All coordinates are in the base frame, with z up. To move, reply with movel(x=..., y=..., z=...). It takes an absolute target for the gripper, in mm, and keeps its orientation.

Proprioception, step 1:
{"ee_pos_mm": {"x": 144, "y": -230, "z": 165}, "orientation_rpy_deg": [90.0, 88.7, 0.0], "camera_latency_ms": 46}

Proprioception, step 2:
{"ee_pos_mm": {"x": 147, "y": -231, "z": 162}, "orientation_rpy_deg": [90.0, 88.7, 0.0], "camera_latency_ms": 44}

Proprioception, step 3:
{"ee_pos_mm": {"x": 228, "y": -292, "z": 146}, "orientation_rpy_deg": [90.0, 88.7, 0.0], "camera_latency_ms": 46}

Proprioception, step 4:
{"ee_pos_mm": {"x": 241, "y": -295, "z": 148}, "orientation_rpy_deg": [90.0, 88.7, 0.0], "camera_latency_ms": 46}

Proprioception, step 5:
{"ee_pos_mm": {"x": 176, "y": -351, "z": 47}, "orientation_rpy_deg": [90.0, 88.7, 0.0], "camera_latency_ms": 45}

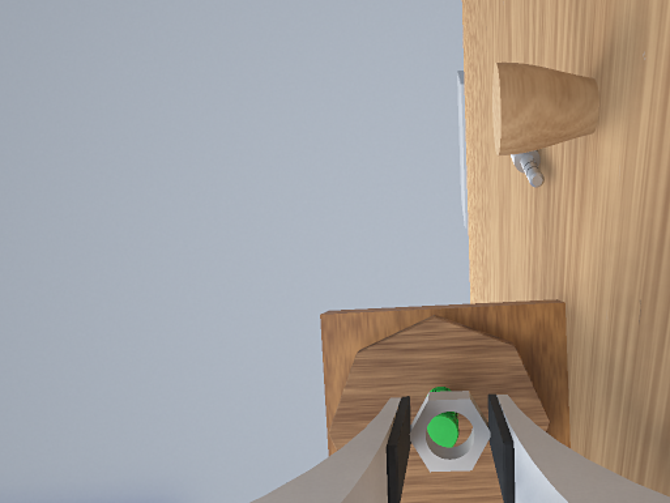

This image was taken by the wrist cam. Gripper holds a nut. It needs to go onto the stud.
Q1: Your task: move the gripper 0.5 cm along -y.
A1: movel(x=176, y=-356, z=47)
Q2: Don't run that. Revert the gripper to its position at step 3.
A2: movel(x=228, y=-292, z=146)
